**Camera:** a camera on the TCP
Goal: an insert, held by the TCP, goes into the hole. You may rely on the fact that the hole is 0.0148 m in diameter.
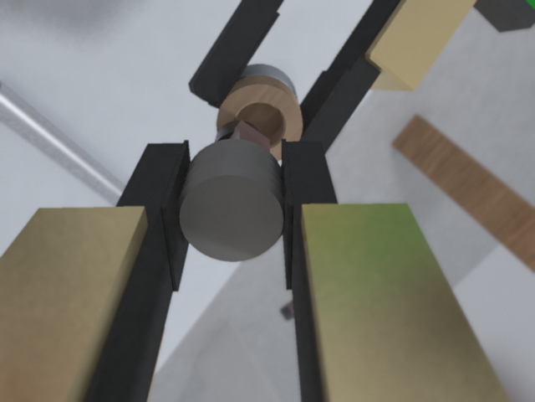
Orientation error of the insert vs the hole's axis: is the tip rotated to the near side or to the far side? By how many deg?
0 degrees

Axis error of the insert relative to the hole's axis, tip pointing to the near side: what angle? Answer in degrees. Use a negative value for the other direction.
0

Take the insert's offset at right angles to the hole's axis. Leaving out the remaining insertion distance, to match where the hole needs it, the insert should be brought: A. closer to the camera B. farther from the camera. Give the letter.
A

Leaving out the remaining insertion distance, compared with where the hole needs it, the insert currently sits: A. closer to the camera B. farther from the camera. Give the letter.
B

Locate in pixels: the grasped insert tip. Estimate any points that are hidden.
(239,140)

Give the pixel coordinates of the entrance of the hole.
(259,126)

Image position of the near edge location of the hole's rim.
(260,103)

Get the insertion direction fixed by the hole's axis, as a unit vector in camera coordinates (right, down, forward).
[-0.02, -0.52, 0.85]

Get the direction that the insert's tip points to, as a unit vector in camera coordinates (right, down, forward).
[-0.01, -0.51, 0.86]

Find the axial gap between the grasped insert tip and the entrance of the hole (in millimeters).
1 mm

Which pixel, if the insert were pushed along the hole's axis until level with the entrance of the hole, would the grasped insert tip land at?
(239,138)

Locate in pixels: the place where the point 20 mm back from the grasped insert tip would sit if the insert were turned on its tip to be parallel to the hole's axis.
(236,170)
